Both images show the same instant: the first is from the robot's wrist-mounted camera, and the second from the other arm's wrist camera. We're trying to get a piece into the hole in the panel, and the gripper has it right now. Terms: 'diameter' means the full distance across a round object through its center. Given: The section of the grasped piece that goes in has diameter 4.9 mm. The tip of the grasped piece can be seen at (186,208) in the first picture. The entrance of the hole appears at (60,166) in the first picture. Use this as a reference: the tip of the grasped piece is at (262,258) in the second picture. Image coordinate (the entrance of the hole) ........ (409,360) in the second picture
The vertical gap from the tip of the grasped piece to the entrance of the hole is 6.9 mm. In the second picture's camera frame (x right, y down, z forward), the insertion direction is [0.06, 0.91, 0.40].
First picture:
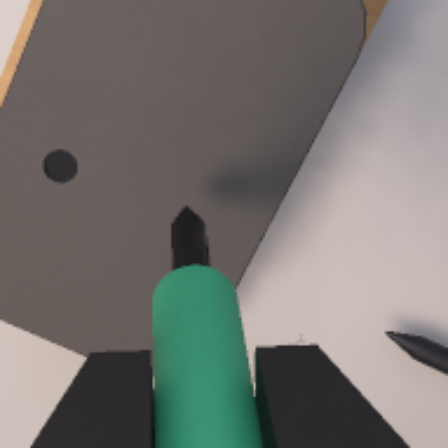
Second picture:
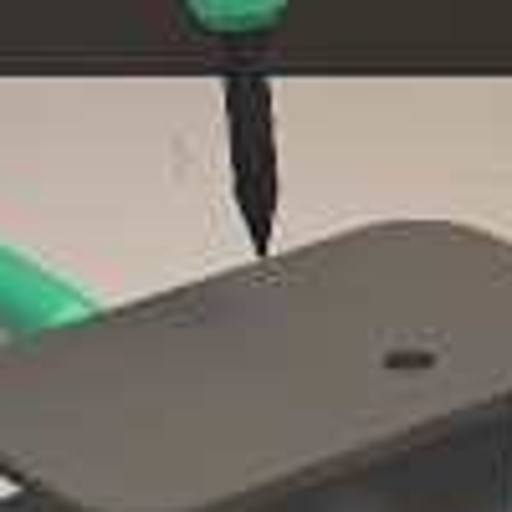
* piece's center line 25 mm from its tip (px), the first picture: (193,288)
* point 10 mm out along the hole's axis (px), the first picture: (49,187)
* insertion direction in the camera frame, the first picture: [0.12, -0.33, 0.94]
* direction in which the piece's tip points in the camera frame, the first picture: [0.04, -0.38, 0.92]
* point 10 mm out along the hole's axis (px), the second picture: (406,274)
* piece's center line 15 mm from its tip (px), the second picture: (250,127)
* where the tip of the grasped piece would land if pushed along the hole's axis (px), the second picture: (265,316)
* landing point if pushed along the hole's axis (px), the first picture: (188,192)
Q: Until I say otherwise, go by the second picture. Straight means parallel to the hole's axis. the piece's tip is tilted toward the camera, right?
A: yes
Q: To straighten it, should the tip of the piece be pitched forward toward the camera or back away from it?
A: The tip should be pitched back away from the camera.
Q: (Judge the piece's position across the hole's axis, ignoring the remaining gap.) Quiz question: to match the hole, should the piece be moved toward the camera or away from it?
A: Toward it
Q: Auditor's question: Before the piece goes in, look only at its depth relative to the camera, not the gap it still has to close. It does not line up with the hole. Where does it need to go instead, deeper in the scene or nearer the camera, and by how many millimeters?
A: Nearer the camera, 13.3 mm
